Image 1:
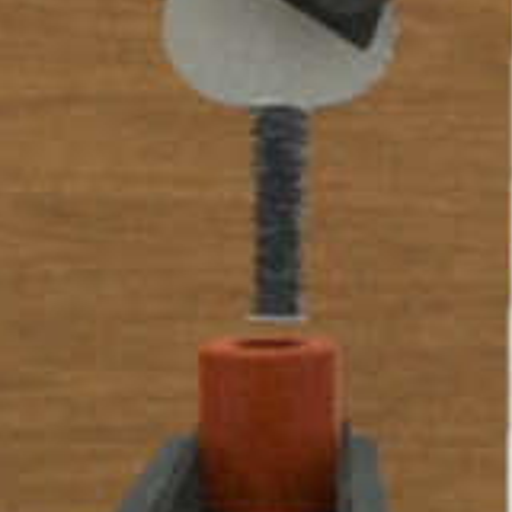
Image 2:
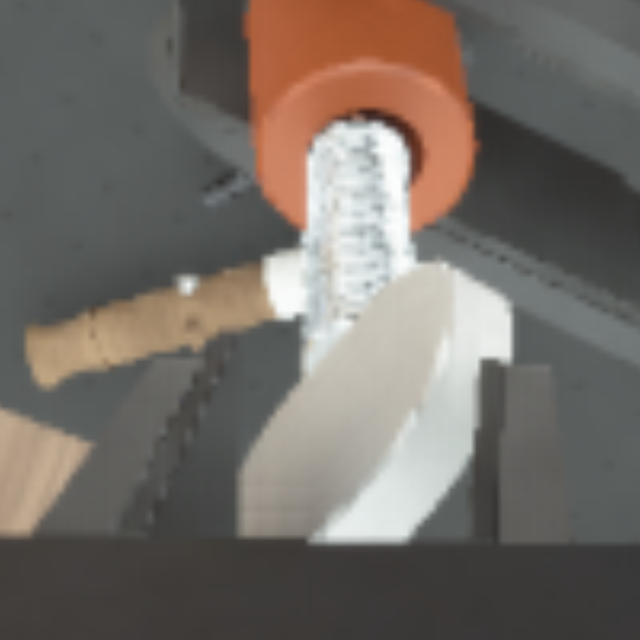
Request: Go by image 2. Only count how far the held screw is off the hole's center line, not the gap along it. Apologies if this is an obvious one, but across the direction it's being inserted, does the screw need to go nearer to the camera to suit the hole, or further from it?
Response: further

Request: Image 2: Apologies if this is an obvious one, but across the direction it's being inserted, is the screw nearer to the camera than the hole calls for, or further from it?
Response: nearer

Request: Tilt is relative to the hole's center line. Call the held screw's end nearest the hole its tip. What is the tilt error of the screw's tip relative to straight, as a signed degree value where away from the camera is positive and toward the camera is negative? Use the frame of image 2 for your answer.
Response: +3°

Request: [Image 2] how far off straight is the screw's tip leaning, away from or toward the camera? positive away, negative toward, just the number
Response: +3°

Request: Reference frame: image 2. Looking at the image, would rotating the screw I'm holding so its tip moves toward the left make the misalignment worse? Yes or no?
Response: No

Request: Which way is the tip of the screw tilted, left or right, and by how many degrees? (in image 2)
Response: Right, 3 degrees

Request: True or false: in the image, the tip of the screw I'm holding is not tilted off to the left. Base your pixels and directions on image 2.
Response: True
